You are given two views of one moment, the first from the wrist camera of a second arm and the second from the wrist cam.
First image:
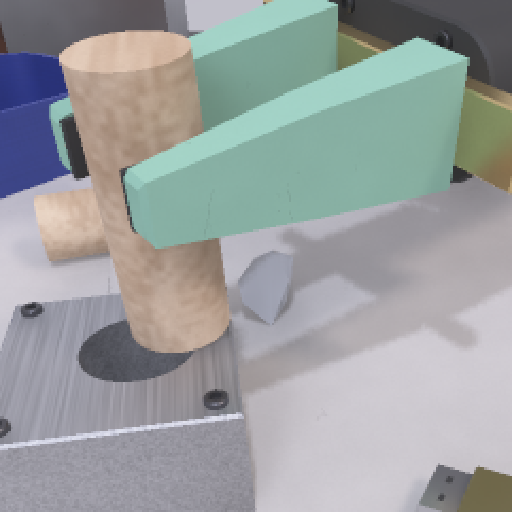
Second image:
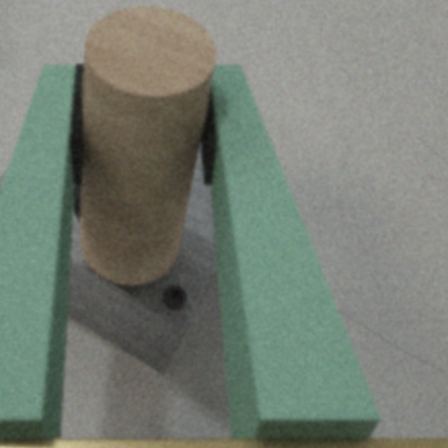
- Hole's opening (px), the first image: (138, 347)
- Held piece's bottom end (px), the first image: (180, 321)
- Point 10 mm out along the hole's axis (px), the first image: (130, 311)
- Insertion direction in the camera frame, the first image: [0.03, 0.81, 0.58]
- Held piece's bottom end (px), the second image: (130, 239)
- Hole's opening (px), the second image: (125, 198)
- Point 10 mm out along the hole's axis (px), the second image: (130, 177)
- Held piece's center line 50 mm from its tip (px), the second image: (144, 102)
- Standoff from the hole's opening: 2 mm
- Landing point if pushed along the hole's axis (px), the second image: (129, 242)
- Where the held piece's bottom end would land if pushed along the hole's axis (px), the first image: (181, 327)
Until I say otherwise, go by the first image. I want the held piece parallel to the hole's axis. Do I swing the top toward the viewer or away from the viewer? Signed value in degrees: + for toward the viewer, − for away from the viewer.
-5
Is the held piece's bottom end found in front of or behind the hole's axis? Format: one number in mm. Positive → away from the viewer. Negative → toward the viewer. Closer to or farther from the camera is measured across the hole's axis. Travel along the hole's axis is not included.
+6
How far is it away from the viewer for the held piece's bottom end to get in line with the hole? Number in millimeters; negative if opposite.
-6
